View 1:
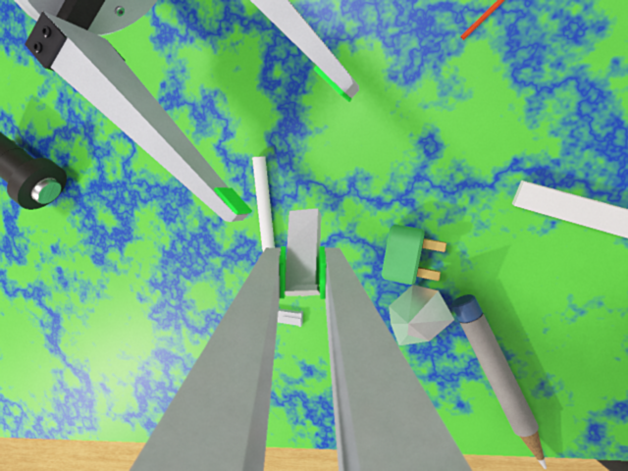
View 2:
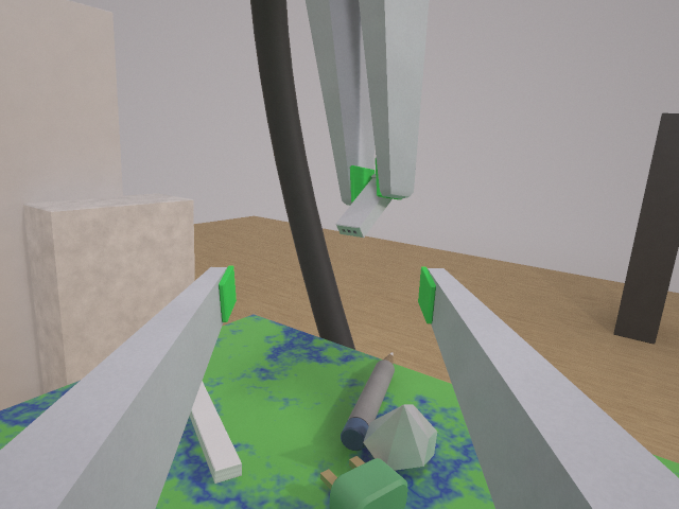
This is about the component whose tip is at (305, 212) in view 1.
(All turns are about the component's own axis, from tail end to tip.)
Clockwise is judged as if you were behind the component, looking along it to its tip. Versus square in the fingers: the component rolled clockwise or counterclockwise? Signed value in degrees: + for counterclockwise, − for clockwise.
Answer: 16.5

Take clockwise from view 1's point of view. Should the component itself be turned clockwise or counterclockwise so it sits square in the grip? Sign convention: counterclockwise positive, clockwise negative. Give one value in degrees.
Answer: -16.5

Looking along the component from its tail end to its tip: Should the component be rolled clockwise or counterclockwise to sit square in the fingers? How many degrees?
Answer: 16.5° clockwise

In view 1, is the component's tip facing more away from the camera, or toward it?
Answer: Away

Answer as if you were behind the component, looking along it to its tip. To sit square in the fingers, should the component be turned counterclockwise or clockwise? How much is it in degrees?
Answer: 16.5° clockwise
